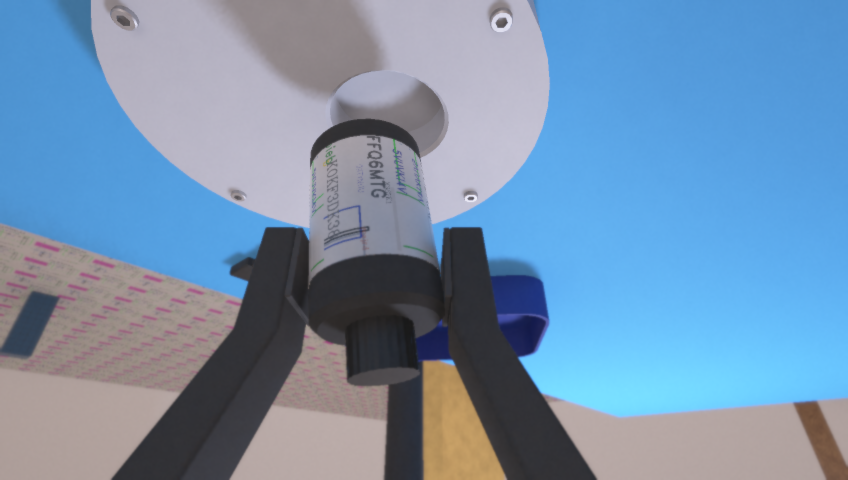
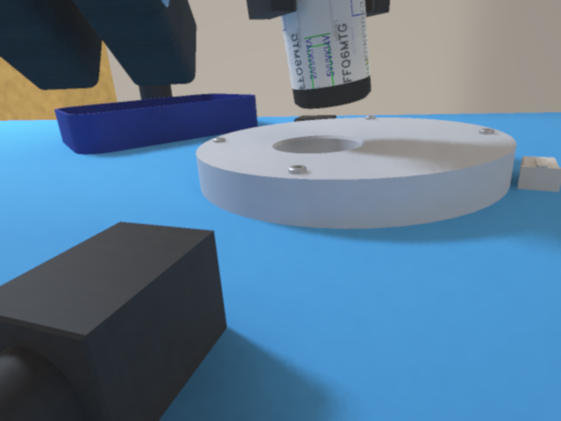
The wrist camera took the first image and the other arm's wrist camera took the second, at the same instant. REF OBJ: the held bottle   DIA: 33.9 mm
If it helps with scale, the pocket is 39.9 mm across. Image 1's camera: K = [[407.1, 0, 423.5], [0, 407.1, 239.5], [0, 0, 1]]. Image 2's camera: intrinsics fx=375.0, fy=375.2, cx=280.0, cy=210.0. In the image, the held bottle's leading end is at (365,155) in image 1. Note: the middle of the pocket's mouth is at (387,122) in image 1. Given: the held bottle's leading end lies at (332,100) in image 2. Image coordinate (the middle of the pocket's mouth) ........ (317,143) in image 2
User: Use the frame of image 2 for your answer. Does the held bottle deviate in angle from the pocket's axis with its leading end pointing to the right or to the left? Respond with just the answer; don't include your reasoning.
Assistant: right

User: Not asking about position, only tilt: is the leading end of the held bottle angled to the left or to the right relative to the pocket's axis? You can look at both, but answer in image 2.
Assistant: right

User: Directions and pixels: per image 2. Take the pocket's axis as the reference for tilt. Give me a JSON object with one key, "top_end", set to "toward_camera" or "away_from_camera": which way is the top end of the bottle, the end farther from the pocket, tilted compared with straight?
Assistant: {"top_end": "toward_camera"}

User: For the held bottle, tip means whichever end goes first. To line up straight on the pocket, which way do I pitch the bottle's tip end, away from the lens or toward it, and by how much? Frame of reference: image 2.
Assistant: Toward the lens, 4.4°

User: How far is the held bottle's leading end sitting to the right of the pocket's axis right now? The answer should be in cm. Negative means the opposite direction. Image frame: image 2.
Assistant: 0.7

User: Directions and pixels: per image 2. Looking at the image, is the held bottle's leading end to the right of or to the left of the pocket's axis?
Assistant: right
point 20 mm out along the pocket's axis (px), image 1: (384,166)
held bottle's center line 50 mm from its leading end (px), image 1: (377,302)
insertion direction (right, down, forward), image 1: [0.00, -0.86, 0.51]
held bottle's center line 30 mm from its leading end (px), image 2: (324,26)
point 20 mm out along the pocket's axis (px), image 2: (316,98)
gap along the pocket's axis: 1.9 cm
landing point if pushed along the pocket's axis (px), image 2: (333,142)
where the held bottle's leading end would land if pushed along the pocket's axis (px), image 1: (369,113)

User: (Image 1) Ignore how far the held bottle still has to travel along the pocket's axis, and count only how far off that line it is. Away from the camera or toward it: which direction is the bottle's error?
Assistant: Toward the camera.

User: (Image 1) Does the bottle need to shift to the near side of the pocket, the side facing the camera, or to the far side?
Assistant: far

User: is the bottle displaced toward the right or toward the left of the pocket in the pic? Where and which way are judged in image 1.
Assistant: toward the left

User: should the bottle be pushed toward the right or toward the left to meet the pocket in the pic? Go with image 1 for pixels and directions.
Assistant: toward the right
